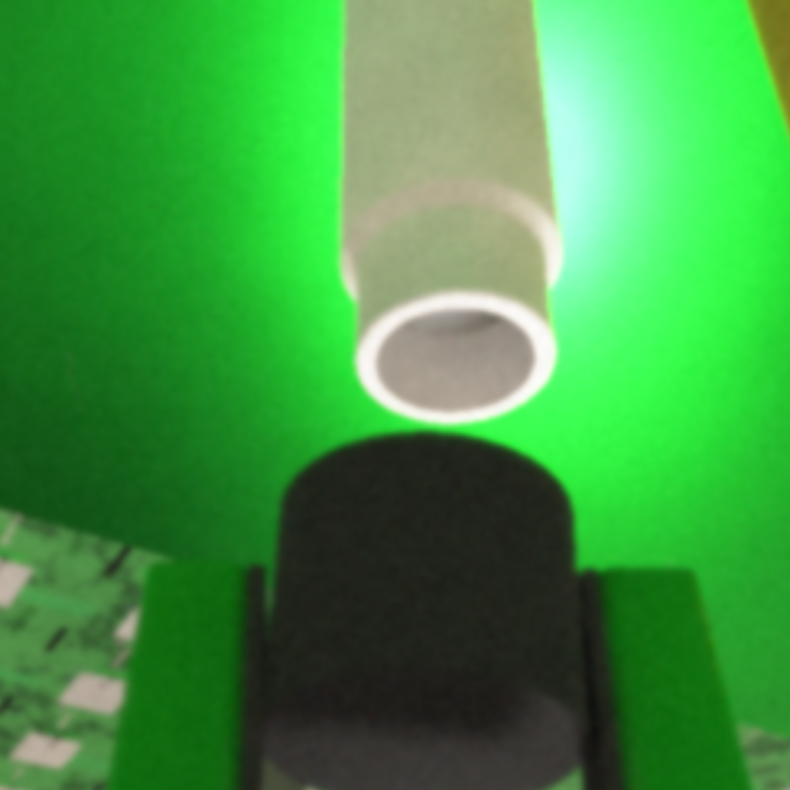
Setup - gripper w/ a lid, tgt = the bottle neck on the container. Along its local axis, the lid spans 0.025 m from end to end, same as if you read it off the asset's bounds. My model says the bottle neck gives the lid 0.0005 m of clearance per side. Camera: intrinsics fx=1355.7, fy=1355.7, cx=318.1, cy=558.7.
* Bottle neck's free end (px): (455, 363)
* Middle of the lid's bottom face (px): (425, 520)
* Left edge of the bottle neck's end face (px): (360, 368)
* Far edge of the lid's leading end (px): (430, 597)
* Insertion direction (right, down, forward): [0.02, -0.84, 0.54]
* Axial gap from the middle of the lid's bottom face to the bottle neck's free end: 34.6 mm
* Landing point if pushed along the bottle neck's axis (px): (417, 269)
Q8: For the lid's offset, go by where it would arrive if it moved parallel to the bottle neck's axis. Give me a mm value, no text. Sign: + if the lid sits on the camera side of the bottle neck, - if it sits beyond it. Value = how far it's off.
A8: 16.6
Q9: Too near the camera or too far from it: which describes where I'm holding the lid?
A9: Too near the camera.
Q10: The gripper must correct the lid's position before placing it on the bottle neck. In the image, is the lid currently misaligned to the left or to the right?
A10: To the left
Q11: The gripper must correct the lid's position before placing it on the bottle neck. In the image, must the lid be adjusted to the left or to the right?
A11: To the right
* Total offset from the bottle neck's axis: 17.1 mm
